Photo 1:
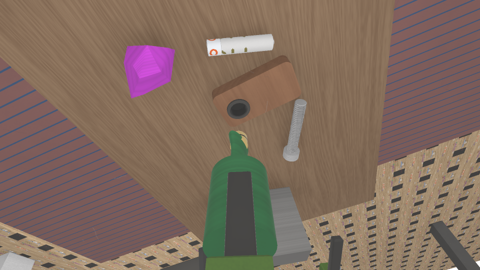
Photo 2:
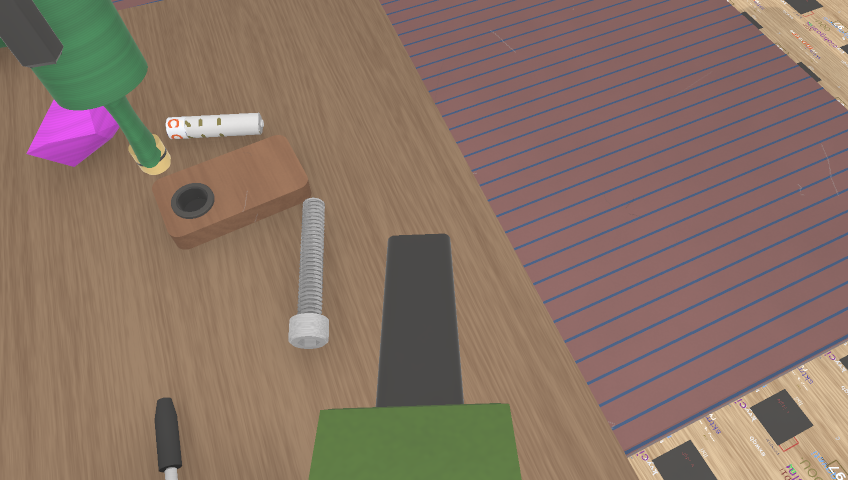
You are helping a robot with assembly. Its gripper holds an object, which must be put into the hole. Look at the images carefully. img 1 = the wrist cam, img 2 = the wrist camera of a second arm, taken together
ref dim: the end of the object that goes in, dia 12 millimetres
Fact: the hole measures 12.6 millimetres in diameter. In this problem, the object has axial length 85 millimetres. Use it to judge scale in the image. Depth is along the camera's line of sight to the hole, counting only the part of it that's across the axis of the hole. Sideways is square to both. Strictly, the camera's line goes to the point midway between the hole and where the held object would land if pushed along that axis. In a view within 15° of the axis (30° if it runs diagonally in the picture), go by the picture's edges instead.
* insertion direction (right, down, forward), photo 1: [-0.15, -0.67, 0.73]
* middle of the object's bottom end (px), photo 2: (158,166)
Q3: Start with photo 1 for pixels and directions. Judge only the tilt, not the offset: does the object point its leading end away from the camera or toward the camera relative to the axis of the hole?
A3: away
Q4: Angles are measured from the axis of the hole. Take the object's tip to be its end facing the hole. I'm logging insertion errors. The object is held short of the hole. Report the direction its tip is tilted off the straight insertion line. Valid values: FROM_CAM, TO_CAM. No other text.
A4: FROM_CAM
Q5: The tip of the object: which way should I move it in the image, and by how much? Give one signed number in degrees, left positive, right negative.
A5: 6°
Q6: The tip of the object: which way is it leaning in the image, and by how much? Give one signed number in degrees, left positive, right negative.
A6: -6°
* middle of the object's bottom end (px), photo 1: (238,136)
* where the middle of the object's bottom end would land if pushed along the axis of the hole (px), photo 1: (233,113)
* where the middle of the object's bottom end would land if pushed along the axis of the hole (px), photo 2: (181,204)
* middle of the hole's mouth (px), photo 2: (191,199)
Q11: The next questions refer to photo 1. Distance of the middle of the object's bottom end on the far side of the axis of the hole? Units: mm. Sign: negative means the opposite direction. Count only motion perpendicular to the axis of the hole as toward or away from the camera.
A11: 2.1
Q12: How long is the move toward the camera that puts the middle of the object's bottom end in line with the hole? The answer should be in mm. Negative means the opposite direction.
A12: 2.1
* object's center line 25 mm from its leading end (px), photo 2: (125,116)
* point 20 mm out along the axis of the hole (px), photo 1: (242,126)
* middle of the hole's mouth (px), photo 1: (238,110)
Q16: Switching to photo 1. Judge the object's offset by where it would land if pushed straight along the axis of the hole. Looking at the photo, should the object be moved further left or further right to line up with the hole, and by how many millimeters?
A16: Further right, 4.6 mm
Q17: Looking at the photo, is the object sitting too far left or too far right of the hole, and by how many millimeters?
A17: Too far left, 4.6 mm
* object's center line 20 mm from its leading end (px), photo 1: (238,154)
